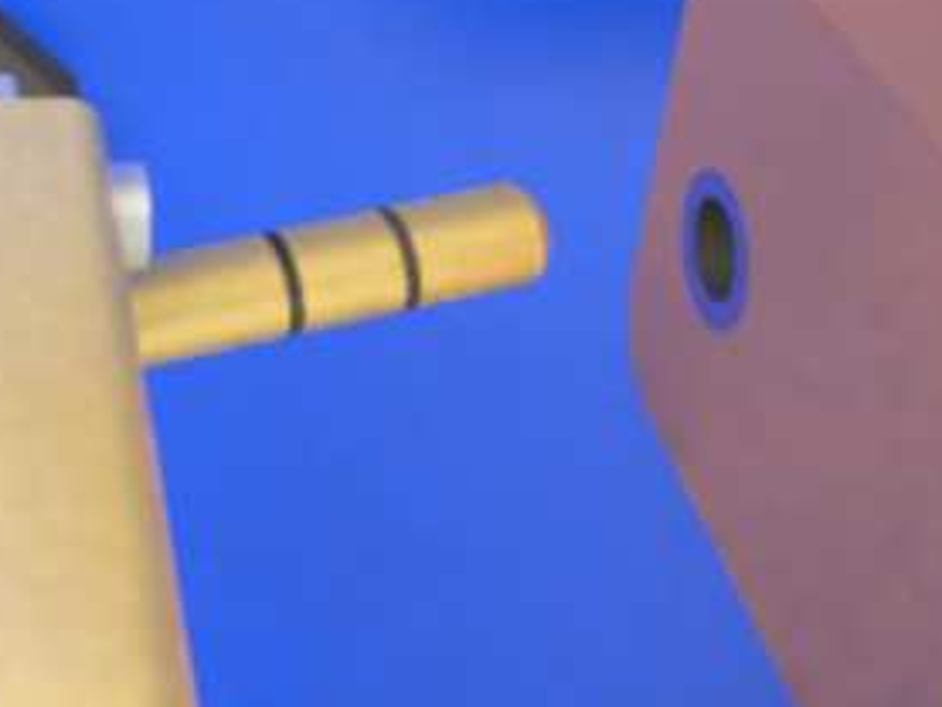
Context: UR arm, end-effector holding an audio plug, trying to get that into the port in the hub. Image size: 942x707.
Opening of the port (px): [714, 249]
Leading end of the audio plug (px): [532, 229]
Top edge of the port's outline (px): [710, 196]
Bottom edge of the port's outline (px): [718, 303]
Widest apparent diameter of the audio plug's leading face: 72 px
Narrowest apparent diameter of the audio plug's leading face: 30 px
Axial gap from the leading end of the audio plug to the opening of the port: 15 mm
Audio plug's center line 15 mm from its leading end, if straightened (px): [294, 229]
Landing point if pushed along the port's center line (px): [766, 229]

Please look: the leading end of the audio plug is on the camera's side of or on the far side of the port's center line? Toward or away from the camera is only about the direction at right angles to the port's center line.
Camera's side

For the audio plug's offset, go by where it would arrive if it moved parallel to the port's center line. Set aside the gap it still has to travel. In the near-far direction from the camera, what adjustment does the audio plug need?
Move it farther from the camera.

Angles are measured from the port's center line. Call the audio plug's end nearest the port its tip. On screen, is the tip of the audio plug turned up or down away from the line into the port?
up

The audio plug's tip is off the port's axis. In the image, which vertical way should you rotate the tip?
Down

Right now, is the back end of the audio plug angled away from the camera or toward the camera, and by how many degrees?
Toward the camera, 7 degrees

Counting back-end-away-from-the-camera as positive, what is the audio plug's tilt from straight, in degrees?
-7 degrees
